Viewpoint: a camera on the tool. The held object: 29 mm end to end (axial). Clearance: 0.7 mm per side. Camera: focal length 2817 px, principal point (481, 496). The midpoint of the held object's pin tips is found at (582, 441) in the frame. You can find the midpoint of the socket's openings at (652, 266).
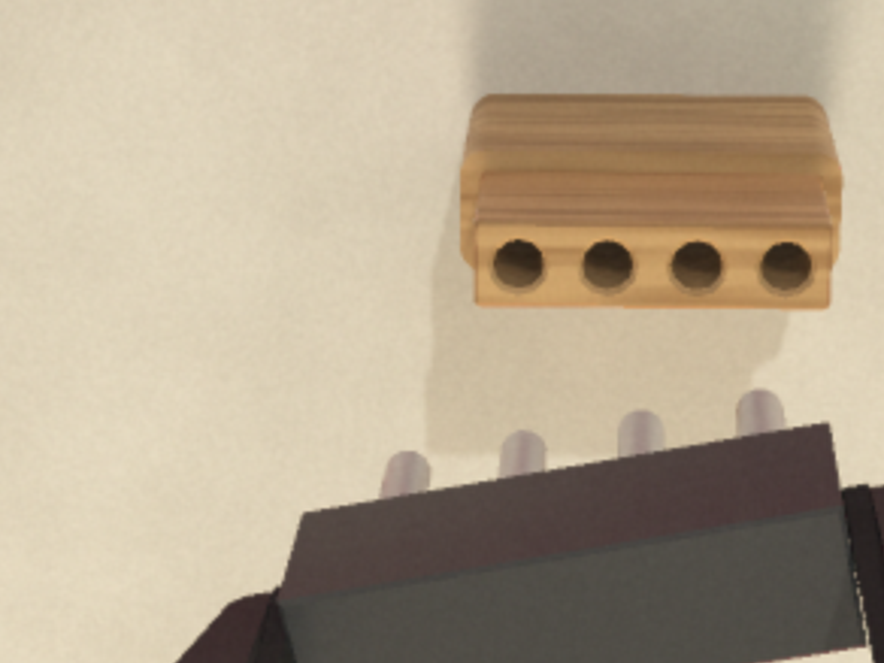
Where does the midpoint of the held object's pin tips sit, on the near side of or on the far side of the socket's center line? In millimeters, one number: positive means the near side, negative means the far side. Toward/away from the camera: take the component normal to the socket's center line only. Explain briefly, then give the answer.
Leading end at (582, 441), socket at (652, 266)
Gap along the axis ≈ 65.7 mm
Pushed straight in, it lands at (589, 170)
Its miss has a component of 97.4 px to the near side
Scale that way ≈ 10.78 px/mm
Offset = 97.4 / 10.78 = 9.0 mm
Final answer: +9.0

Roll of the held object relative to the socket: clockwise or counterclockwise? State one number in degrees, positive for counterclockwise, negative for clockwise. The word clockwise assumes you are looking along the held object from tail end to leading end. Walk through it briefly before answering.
Across its leading end, its midline runs from (388, 475) to (780, 407)
Matched to the socket, that would run from (383, 438) to (782, 445)
So it's rolled about 12° counterclockwise
Final answer: +12

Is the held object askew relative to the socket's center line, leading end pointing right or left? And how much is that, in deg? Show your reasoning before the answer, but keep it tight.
Leading end at (582, 441)
20 mm back along its center line: (575, 563)
If it were straight, that would be at (579, 562)
The difference has a component of 4.1 px left
At about 16.53 px/mm, that's 4.1 / 16.53 = 0.2 mm
Its tail end leans asin(0.2 / 20) = 1° that way, so its leading end points right
Final answer: Right, 1°
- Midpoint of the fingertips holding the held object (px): (574, 566)
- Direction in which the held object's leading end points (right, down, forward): [0.06, -0.38, 0.92]
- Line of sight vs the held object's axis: 22°
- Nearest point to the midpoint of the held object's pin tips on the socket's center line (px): (664, 564)
